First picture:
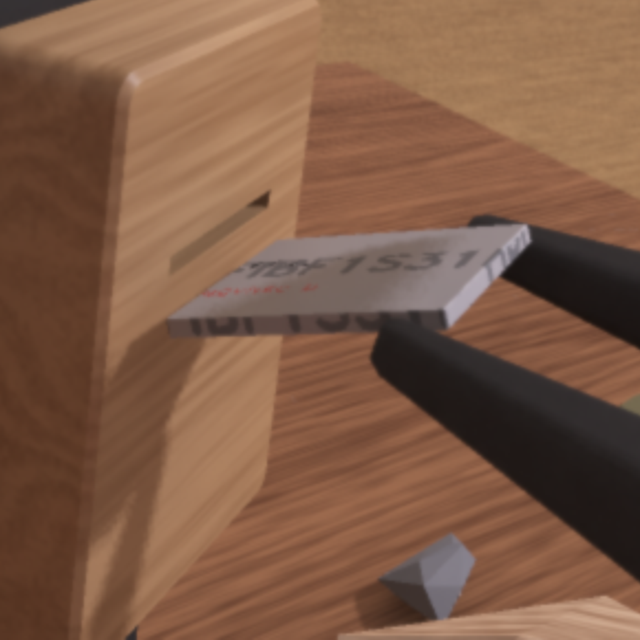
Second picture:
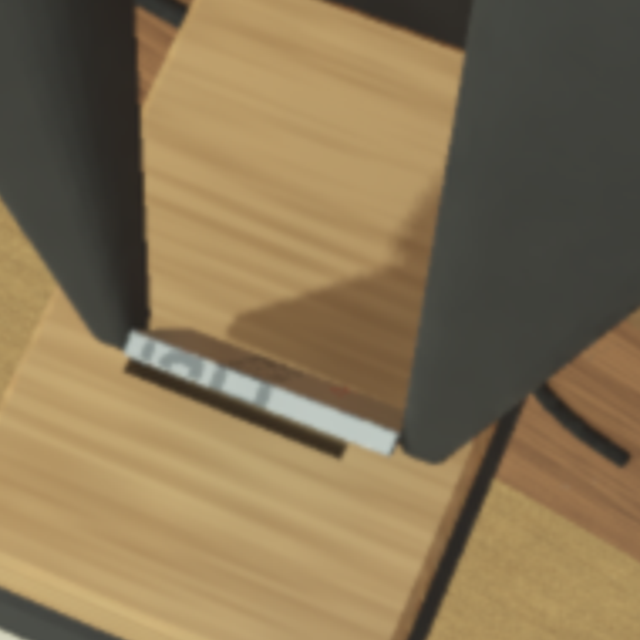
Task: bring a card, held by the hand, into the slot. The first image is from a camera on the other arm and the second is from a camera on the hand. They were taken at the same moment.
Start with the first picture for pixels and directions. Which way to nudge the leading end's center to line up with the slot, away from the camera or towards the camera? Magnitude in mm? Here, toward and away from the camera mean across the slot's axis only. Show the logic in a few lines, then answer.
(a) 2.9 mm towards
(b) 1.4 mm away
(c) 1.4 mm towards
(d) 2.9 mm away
The first picture: leading end at (226, 285), slot at (222, 230)
The second picture: leading end at (296, 380), slot at (235, 405)
Let g be the gap along the axis, d the offset away from the first picture's camera, and s the offset downward in the first picture
s ≈ 5.8 mm
In the first picture it looks 2.1 mm out along the axis: 0.92 g + 0.39 d - 0.01 s = 2.1
In the second picture it looks 1.6 mm out along the axis: 0.3 g + 0.82 d + 0.5 s = 1.6
Solving: g = 3.6 mm, d = -2.9 mm
Final answer: d

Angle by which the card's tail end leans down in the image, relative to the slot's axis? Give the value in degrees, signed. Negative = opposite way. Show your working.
Leading end at (226, 285)
30 mm back along its center line: (473, 274)
If it were straight, that would be at (481, 363)
The difference has a component of 83.3 px up in the image
At about 9.91 px/mm, that's 83.3 / 9.91 = 8.4 mm
Its tail end leans asin(8.4 / 30) = 16° that way, so its leading end points down in the image
Final answer: -16

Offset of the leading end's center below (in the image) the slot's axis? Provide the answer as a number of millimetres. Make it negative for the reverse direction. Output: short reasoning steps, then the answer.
Leading end at (226, 285), slot at (222, 230)
Gap along the axis ≈ 3.6 mm
Pushed straight in, it lands at (197, 277)
Its miss has a component of 51.9 px down in the image
Scale that way ≈ 8.99 px/mm
Offset = 51.9 / 8.99 = 5.8 mm
Final answer: 5.8

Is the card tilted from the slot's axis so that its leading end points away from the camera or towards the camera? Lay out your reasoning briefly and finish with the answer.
If it were straight, the card would be seen about 68° from end-on
It's seen about 56° from end-on
Its tail end leans 68 - 56 = 12° towards the camera, so its leading end points away from the camera
Final answer: Away
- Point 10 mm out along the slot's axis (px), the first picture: (301, 253)
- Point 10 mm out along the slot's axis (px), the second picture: (230, 375)
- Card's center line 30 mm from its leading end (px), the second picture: (262, 392)
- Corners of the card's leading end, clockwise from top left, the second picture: (189, 327), (412, 413), (405, 432), (181, 347)
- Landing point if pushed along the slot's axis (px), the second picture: (297, 390)
